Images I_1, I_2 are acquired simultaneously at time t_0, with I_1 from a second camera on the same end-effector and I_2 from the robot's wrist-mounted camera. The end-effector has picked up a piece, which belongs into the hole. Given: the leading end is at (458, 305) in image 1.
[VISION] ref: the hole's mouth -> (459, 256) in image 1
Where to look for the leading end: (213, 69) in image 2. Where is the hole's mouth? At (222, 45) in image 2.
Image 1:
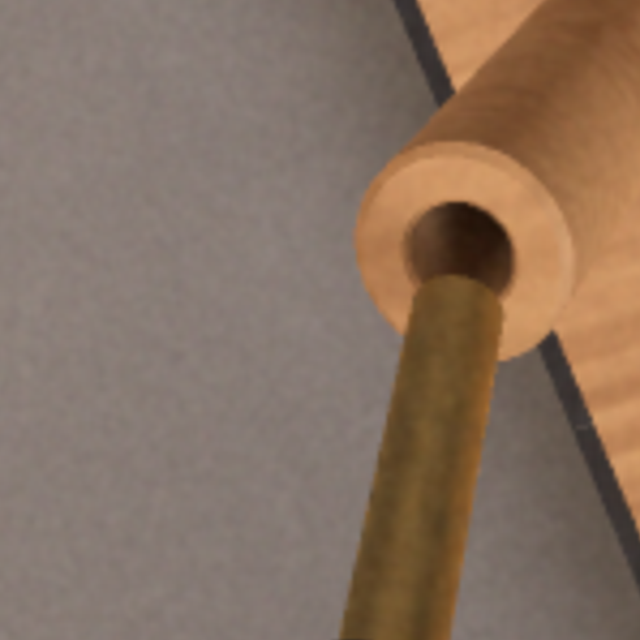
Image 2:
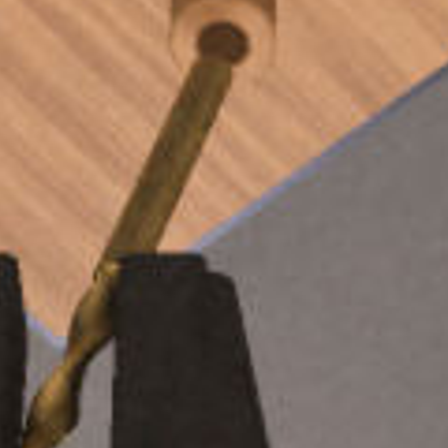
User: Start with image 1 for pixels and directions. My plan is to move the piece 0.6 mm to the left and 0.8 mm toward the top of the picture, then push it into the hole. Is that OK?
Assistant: Not yet. Tilt the piece's back end 8° to the left and 20° toward the top of the picture, pivoting on its leading end. Then make that move, and push it straight in.
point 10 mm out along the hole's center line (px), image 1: (369, 372)
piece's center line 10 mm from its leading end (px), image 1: (414, 536)
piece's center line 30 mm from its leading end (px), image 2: (70, 379)
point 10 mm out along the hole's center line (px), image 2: (222, 114)
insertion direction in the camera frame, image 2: [0.00, -0.51, 0.86]
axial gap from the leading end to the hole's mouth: 2.1 mm
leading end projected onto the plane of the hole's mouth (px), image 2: (214, 55)
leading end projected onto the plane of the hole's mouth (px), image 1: (476, 282)
